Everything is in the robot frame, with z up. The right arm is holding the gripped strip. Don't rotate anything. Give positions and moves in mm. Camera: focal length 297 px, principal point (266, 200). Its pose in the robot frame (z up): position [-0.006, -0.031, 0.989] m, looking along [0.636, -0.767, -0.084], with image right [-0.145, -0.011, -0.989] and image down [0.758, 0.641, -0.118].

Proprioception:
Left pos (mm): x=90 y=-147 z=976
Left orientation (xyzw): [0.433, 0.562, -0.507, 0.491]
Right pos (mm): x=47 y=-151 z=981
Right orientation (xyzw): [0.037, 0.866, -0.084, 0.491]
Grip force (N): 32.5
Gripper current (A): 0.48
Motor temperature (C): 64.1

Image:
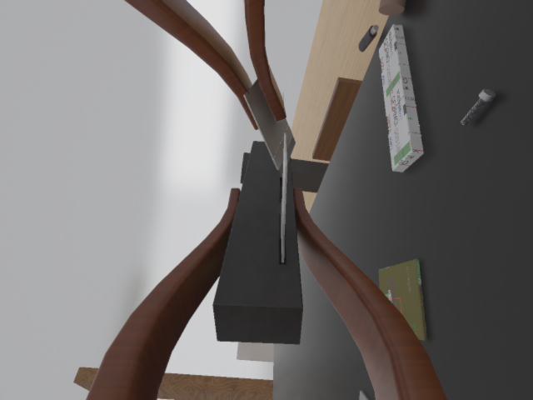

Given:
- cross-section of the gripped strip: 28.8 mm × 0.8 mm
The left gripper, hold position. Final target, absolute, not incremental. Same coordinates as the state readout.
x=90 y=-147 z=976
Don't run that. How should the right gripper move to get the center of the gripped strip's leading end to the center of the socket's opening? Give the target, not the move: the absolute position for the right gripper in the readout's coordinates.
x=60 y=-146 z=982
